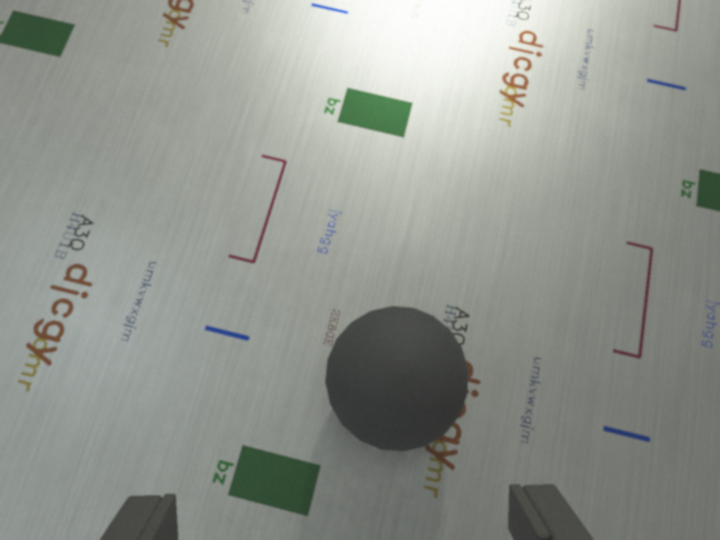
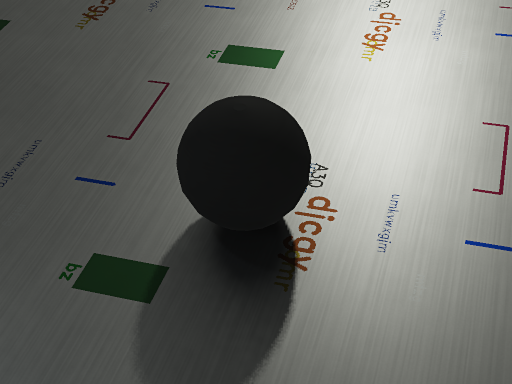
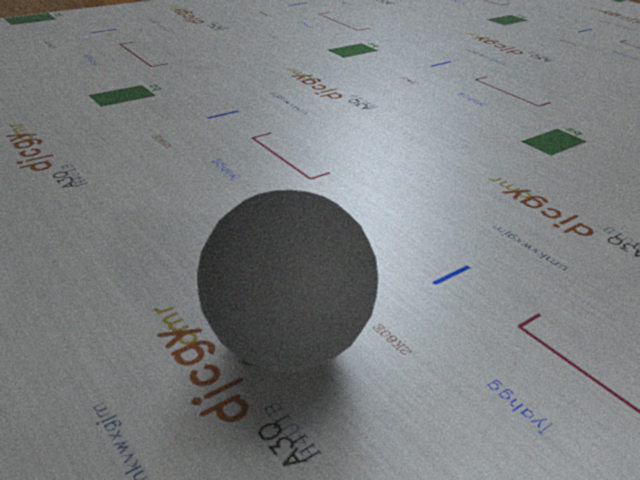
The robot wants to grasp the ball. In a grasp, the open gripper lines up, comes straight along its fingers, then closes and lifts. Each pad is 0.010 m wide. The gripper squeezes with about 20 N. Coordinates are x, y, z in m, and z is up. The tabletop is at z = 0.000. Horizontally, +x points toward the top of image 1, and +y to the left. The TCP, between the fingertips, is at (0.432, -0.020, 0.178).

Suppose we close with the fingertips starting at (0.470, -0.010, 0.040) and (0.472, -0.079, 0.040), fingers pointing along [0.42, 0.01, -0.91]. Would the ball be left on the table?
No
